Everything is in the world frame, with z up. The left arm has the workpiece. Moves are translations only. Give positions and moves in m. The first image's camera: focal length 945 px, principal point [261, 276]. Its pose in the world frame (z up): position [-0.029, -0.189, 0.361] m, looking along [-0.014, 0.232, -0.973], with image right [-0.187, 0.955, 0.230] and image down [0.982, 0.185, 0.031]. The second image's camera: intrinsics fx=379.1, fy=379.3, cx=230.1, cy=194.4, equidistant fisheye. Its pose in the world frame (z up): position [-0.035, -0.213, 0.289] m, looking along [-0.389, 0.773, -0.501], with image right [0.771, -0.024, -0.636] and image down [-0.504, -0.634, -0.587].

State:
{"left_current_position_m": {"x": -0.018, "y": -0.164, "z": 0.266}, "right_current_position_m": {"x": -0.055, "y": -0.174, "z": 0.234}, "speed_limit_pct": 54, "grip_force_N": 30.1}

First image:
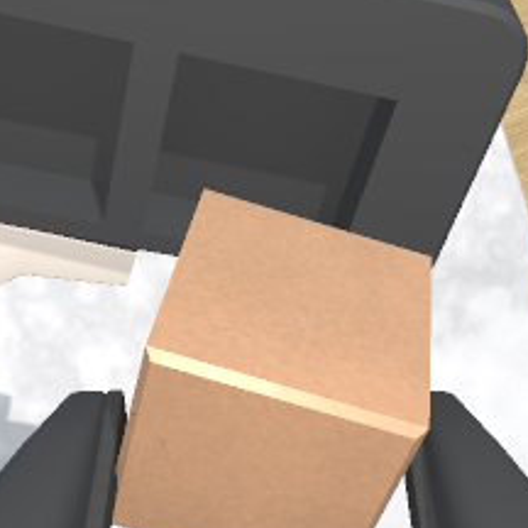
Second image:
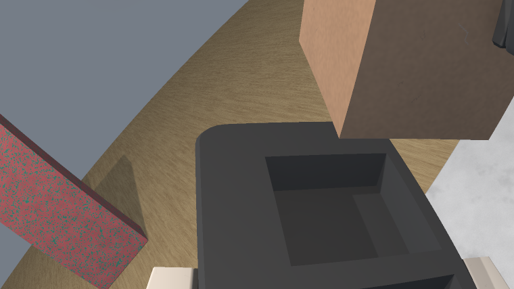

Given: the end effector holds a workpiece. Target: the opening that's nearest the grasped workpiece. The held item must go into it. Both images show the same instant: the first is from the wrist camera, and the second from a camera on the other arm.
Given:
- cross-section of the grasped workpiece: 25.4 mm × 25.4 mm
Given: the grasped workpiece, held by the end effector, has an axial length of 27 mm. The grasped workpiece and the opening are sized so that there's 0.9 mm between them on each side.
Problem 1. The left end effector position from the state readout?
{"x": -0.018, "y": -0.164, "z": 0.266}

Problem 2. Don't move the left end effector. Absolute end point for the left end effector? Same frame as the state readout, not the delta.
{"x": -0.018, "y": -0.164, "z": 0.266}
